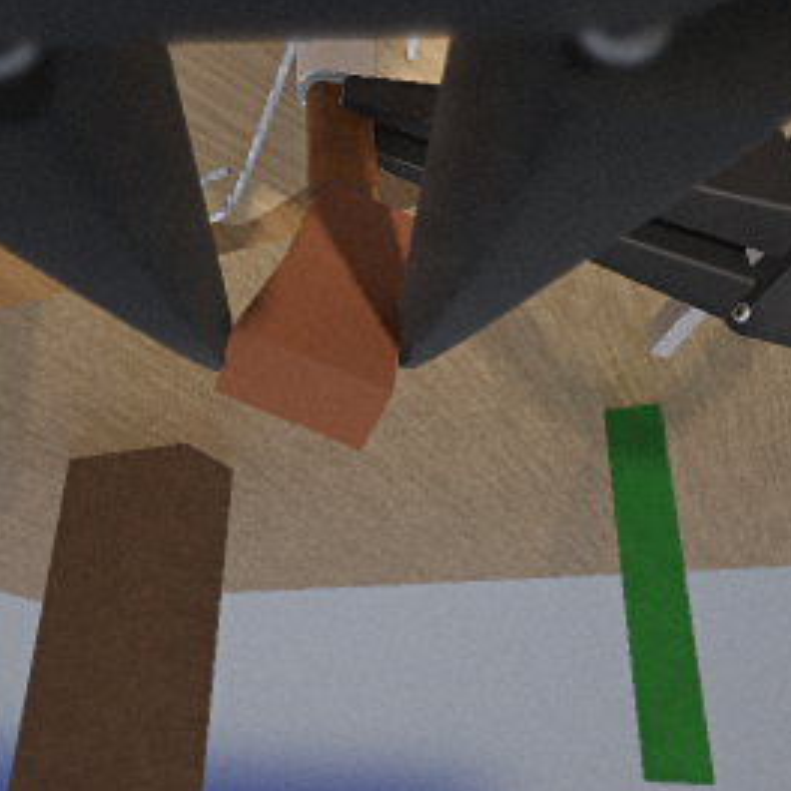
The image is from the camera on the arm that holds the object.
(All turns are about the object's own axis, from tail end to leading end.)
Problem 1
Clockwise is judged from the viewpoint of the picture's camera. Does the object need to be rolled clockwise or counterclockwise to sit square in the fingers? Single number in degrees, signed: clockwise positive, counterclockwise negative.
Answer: -16

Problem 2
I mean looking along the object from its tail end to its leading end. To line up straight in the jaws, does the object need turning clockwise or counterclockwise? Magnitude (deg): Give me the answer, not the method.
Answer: counterclockwise, 16°

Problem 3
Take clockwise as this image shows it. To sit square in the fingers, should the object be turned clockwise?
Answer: no
